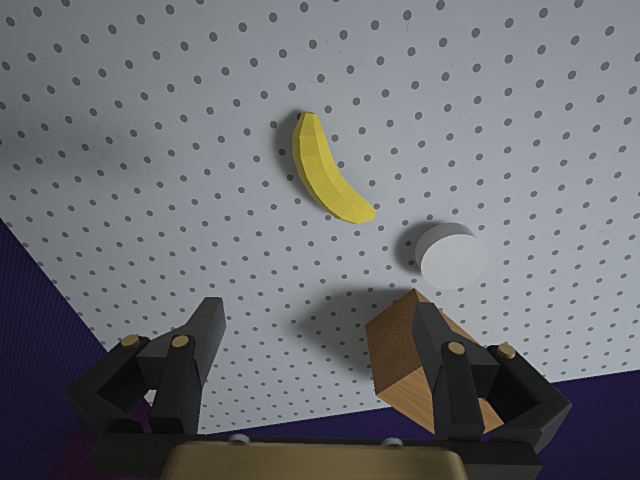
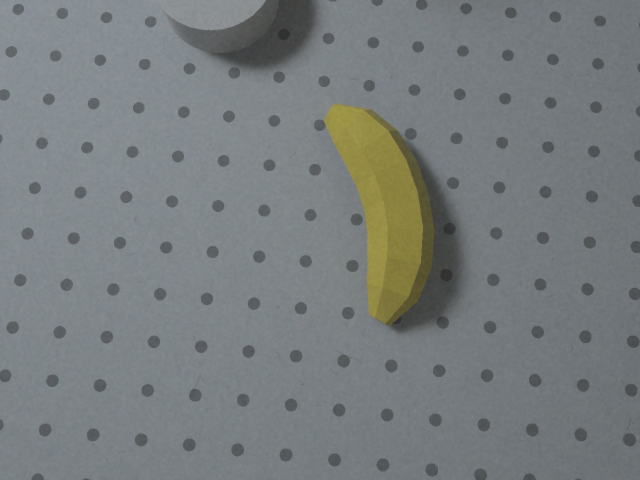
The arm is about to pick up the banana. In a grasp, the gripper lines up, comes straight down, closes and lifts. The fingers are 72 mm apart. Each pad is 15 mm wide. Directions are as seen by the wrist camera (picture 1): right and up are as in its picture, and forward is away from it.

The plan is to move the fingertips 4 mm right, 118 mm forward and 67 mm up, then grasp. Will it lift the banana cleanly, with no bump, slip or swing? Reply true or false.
false

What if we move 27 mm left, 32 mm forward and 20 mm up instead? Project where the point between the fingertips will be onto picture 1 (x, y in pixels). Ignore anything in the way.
(261, 257)

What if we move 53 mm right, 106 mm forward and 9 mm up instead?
(393, 268)

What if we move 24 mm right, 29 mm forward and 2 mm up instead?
(369, 296)

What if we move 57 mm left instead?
(168, 315)

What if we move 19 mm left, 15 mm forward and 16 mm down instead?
(273, 343)

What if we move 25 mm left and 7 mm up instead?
(252, 295)

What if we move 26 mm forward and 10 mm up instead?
(319, 279)

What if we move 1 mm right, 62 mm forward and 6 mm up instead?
(320, 279)
